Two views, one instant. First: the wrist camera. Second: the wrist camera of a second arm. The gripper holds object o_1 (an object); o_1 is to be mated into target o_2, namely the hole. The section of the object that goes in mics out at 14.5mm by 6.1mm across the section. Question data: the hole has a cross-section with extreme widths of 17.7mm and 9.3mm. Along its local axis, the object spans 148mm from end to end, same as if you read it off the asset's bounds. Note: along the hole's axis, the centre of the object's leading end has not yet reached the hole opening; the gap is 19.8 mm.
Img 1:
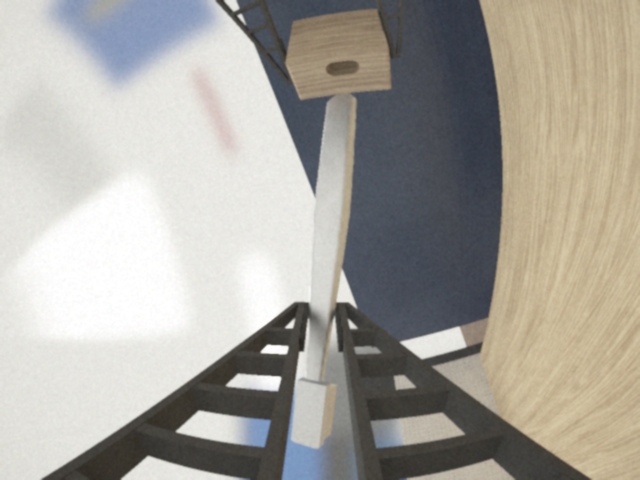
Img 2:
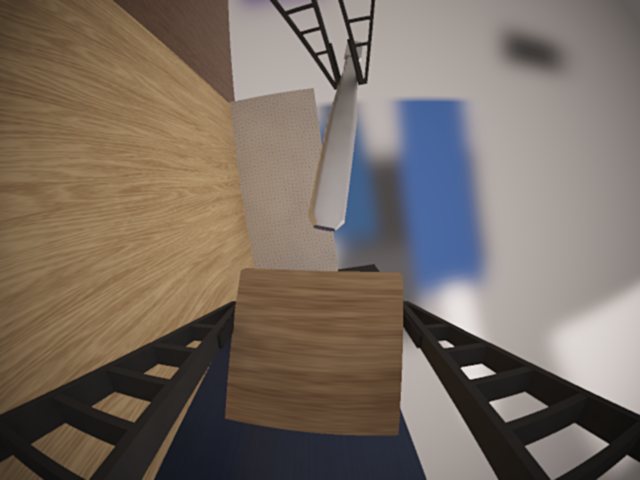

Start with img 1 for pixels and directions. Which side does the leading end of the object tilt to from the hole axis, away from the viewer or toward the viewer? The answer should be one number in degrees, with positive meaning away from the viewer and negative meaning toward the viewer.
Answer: -1.3

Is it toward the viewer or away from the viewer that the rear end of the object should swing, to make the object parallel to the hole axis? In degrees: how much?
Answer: 1.3 degrees toward

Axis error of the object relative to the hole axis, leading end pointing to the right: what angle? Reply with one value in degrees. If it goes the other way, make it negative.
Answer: 5.2

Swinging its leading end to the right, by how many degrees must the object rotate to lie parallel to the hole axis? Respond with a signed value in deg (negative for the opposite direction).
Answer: -5.2

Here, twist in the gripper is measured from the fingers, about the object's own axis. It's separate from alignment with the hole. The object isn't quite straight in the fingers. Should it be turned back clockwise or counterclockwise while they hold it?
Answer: It should be turned back clockwise, 24.3 degrees.

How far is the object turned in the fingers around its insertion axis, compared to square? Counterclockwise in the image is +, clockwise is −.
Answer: 24.3°

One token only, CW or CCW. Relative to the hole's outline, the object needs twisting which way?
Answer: CW

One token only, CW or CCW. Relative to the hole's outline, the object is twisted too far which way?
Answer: CCW

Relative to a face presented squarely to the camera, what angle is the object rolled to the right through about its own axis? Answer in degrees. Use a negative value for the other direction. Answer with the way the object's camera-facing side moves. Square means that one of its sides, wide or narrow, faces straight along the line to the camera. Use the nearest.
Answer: -24.5

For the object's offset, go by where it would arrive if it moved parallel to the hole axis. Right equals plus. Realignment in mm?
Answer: 1 mm

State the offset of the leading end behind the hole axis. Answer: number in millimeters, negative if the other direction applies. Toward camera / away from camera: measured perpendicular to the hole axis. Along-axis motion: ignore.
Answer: 3

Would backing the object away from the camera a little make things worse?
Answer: Yes
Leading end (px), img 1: x=342, y=96
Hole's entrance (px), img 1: x=342, y=68
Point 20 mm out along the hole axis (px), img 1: x=344, y=92
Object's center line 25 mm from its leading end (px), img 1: x=338, y=136
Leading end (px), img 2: x=324, y=228
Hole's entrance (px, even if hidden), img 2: x=316, y=276
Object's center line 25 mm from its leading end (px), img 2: x=333, y=175
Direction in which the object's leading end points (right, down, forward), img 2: [-0.16, 0.91, -0.38]
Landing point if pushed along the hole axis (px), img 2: x=321, y=278
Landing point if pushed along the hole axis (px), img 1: x=340, y=72
